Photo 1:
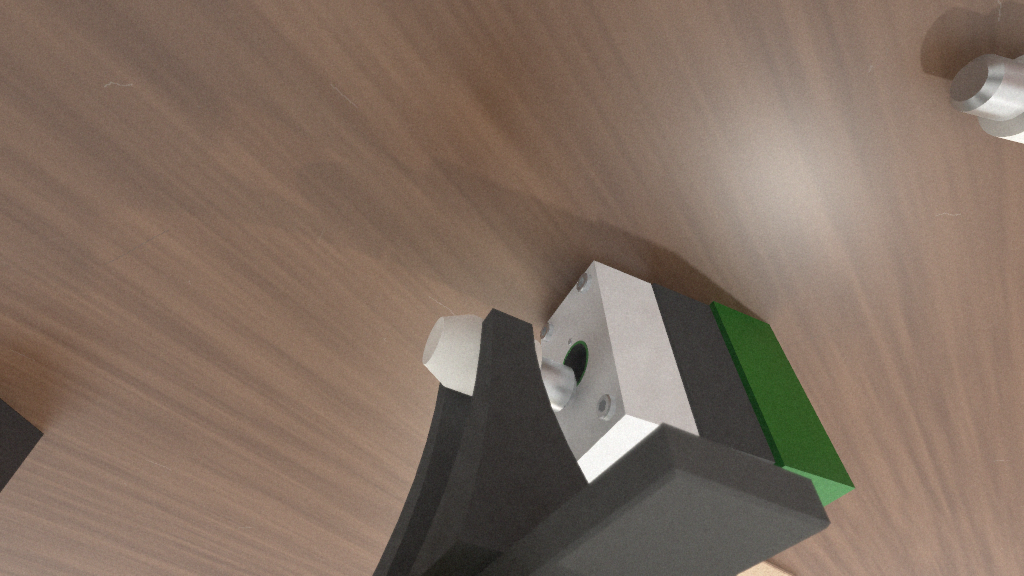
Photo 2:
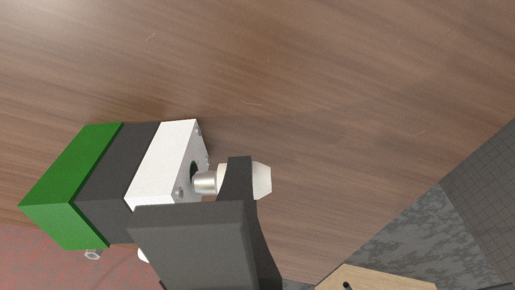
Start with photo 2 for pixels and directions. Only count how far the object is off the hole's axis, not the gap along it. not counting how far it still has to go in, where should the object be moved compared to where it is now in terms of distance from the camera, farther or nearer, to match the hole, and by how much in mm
farther, 7 mm

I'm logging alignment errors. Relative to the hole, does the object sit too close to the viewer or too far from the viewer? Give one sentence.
It sits too close to the viewer.

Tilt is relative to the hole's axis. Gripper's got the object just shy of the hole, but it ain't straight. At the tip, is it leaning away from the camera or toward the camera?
Toward

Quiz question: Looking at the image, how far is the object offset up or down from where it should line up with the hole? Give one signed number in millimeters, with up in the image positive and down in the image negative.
-5 mm

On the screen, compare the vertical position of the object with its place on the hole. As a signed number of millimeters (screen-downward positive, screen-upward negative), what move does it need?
-5 mm
